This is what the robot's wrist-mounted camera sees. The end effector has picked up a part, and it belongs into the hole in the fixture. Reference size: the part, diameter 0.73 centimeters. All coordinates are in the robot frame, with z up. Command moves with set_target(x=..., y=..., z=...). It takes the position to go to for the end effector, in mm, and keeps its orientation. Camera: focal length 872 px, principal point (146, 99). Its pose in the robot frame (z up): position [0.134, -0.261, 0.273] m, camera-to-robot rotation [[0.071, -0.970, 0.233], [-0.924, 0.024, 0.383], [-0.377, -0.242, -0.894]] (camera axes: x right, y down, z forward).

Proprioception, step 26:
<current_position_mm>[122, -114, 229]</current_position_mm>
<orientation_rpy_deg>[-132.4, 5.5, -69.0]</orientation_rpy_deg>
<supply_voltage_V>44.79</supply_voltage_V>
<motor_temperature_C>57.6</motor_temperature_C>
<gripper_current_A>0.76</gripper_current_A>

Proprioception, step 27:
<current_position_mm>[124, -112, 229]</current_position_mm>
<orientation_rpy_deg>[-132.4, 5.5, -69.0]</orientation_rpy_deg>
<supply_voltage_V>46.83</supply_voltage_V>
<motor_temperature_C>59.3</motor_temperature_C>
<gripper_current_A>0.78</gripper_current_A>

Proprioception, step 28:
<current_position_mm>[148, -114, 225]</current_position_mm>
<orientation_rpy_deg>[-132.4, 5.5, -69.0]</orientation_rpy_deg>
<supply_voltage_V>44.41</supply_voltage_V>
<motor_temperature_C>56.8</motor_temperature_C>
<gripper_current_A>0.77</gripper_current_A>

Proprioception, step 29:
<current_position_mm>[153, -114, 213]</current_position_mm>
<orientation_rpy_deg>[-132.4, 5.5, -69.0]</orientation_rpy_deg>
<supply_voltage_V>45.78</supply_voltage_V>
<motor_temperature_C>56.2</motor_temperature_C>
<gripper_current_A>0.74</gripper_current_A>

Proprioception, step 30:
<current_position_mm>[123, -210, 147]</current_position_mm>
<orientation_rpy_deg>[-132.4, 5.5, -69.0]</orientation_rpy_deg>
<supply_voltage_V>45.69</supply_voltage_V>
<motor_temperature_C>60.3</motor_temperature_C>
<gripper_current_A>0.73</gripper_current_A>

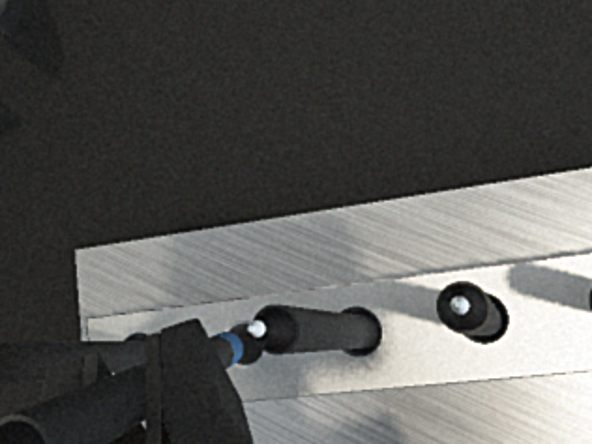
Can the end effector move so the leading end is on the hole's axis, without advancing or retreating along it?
set_target(x=124, y=-210, z=147)

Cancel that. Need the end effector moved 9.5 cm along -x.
set_target(x=28, y=-210, z=147)
